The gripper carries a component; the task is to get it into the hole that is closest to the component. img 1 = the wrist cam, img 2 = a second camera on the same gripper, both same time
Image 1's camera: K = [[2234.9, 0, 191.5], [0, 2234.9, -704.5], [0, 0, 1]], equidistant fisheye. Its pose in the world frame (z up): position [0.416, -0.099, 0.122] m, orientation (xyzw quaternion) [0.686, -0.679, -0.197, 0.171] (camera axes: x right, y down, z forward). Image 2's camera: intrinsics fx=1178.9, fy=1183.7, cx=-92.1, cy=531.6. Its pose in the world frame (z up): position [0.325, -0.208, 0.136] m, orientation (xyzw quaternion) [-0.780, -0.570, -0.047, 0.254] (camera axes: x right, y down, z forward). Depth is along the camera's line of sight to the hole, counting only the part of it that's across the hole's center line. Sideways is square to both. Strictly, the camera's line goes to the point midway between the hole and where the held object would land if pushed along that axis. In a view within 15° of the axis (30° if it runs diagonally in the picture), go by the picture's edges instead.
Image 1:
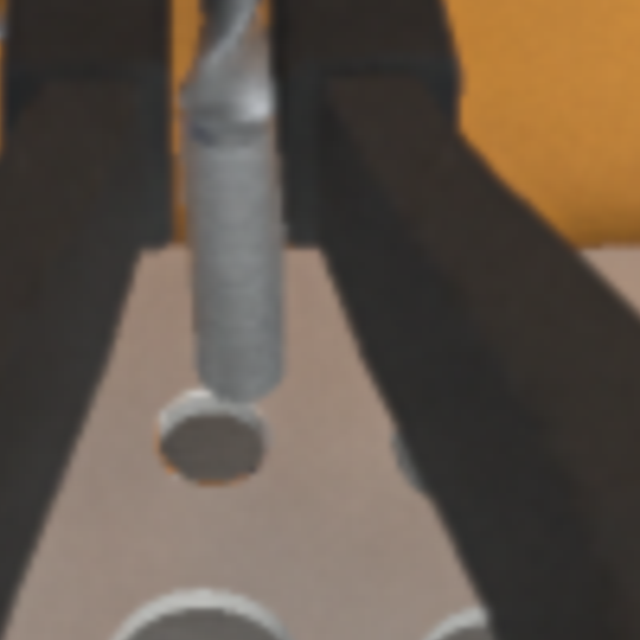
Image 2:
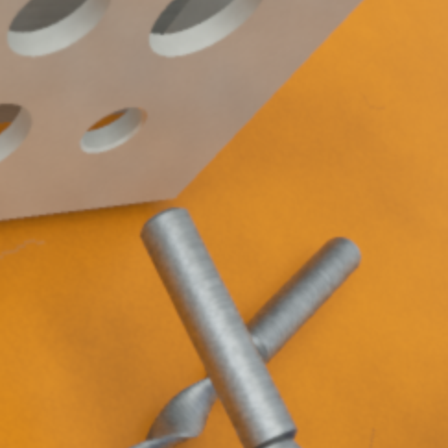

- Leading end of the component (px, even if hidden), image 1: [241, 370]
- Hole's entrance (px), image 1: [212, 436]
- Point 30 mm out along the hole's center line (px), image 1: [215, 236]
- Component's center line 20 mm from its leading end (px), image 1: [234, 224]
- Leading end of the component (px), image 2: [161, 219]
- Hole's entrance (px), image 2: [113, 130]
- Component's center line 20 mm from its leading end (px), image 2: [226, 351]
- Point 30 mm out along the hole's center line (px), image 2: [199, 319]
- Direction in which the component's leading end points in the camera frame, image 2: [-0.38, -0.90, 0.20]
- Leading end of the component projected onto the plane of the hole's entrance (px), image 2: [113, 115]
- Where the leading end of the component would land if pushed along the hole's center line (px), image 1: [238, 472]
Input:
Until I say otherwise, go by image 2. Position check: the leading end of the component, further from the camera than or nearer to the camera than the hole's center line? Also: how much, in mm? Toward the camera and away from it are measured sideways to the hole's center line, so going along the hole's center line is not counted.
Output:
4.1 mm nearer
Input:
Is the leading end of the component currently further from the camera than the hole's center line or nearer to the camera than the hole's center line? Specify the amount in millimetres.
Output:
4.1 mm nearer
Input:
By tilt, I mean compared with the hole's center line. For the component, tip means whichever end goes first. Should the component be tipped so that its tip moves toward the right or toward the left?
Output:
Its tip should move toward the right.
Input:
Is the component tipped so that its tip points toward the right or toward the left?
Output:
Its tip points toward the left.
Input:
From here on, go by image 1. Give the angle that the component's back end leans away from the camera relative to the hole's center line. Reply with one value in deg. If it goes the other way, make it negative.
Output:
0
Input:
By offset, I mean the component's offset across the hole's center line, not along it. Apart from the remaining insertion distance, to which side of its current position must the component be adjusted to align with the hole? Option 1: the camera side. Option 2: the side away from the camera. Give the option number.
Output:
2
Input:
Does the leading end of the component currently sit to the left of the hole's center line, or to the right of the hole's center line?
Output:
Right
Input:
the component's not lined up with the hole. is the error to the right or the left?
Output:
to the right
